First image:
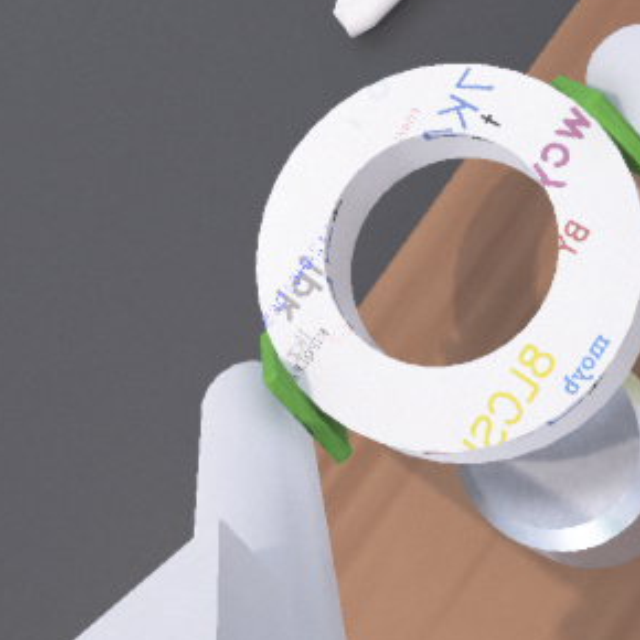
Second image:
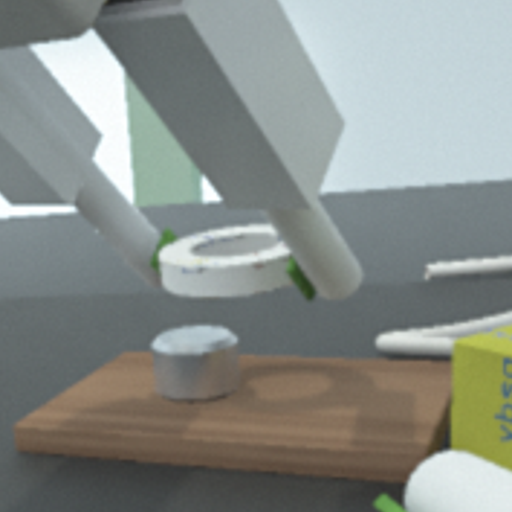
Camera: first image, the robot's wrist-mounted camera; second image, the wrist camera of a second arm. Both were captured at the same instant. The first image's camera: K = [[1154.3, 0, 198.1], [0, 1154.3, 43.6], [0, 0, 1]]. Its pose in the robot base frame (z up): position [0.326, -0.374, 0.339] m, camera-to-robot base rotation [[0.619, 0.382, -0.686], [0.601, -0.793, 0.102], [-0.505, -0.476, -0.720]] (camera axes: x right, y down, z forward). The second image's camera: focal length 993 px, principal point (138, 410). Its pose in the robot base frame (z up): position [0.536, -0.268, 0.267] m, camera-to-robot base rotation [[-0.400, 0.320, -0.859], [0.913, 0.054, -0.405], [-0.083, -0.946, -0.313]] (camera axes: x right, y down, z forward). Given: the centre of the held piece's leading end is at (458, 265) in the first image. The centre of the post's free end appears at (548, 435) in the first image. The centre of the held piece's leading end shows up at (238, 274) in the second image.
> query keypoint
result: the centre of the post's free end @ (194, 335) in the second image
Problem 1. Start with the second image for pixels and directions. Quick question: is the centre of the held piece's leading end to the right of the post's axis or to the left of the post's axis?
right

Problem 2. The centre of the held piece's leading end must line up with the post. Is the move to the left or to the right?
left

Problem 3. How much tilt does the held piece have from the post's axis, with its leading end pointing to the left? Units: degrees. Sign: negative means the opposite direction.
-3

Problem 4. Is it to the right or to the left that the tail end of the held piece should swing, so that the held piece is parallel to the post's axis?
right

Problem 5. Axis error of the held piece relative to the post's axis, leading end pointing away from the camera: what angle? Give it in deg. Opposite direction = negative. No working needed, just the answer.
+4

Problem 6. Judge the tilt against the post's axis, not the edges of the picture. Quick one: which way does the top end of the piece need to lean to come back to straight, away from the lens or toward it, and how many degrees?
Away from the lens, 4°

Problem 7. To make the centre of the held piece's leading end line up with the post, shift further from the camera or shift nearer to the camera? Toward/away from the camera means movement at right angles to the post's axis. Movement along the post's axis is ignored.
nearer

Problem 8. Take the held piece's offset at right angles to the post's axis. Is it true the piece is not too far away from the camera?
No
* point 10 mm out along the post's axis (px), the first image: (522, 414)
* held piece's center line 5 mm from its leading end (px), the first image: (446, 253)
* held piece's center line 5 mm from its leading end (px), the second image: (236, 257)
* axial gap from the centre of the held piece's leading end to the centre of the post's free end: 14.8 mm
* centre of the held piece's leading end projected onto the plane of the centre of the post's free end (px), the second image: (241, 323)
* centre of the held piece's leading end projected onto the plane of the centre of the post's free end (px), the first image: (498, 304)

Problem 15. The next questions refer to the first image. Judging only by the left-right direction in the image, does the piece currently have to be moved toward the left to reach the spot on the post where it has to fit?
No
